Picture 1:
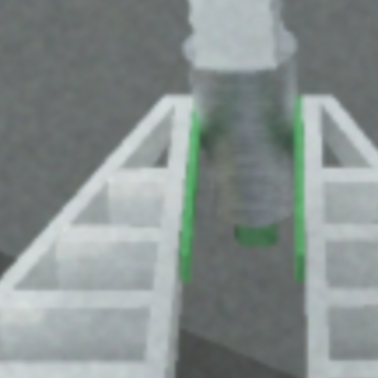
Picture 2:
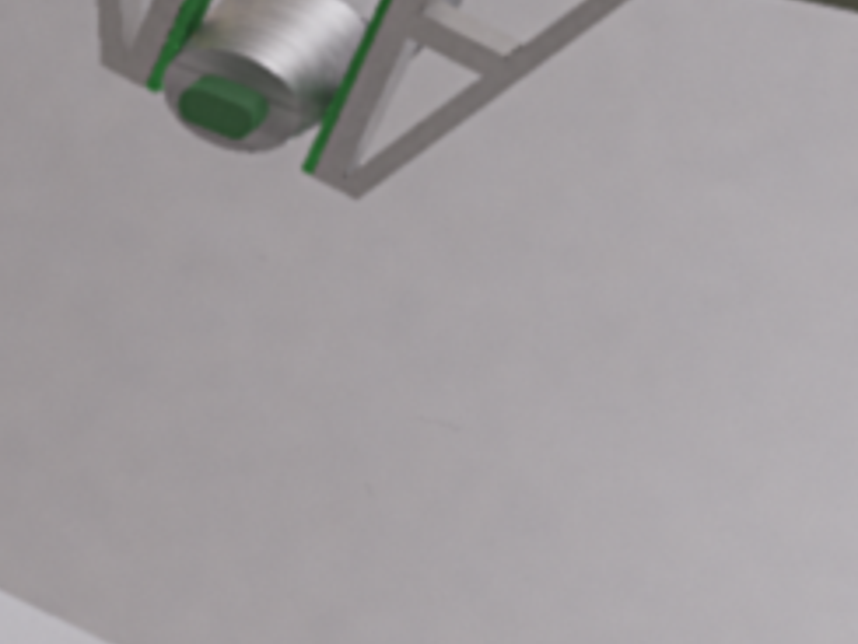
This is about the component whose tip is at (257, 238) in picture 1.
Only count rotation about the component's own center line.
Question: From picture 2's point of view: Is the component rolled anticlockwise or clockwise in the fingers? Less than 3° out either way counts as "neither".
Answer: anticlockwise

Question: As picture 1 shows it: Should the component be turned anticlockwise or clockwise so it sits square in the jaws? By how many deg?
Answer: anticlockwise, 5°

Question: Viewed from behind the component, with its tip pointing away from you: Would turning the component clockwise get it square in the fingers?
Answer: no

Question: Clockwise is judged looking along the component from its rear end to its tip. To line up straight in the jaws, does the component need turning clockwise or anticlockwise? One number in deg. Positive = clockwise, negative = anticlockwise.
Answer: -5
